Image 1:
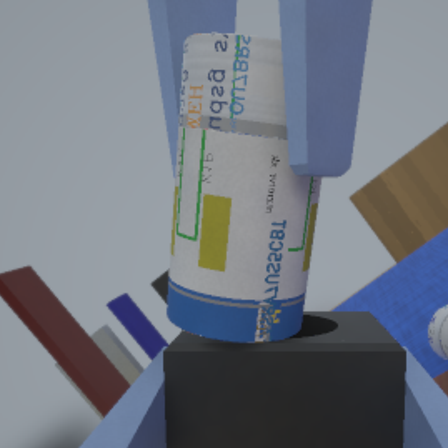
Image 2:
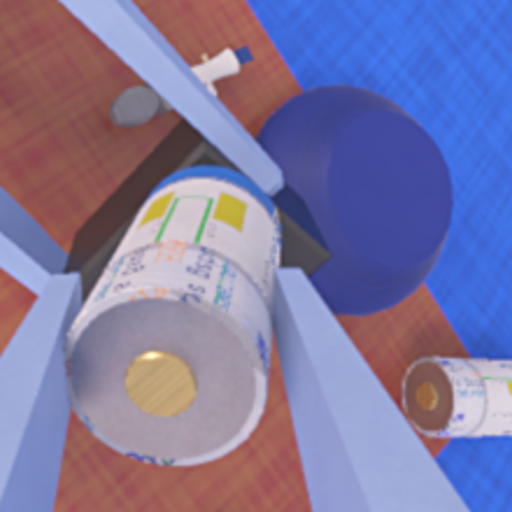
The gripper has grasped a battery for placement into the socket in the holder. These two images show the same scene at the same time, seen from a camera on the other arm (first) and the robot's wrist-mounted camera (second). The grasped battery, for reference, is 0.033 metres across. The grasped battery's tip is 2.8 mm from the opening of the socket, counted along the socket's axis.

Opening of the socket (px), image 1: (272, 324)
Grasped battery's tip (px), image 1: (234, 318)
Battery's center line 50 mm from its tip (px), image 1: (256, 104)
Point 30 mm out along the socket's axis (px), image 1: (272, 207)
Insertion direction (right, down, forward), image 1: [0.00, 0.99, 0.15]
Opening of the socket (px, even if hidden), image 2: (204, 271)
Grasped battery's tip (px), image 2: (210, 232)
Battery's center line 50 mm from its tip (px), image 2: (173, 345)
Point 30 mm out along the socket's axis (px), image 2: (211, 335)
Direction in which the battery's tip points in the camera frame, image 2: [0.15, -0.36, 0.92]
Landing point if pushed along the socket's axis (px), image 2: (209, 227)
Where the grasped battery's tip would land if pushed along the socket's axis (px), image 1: (235, 330)
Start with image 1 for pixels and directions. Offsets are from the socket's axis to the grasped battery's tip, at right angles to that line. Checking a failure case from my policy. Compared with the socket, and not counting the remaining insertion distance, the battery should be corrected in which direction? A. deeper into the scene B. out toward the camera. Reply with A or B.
A
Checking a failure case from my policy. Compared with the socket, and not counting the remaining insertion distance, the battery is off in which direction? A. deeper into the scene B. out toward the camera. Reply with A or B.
B
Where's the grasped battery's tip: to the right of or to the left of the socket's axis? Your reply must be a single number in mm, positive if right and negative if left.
-10
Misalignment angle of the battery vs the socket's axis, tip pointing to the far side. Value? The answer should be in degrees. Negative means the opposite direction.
8
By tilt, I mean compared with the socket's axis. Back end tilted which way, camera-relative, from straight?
Toward the camera.
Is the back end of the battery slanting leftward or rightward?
It slants rightward.
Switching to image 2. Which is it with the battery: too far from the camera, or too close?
Too close to the camera, 11 mm.
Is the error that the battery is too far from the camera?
No
